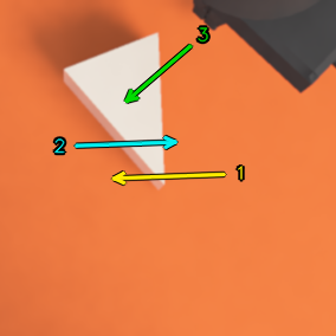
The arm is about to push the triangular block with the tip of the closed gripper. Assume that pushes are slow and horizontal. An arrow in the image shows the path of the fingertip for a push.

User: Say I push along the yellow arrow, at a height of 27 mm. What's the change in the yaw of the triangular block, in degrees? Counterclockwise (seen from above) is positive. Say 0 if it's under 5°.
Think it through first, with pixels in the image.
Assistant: The push goes from (223, 174) to (114, 178).
In the image, it goes mostly left.
The center of mass is at (126, 100).
The push's line passes below the center of mass.
Pushing left, below the center of mass, turns it clockwise.
Answer: -36
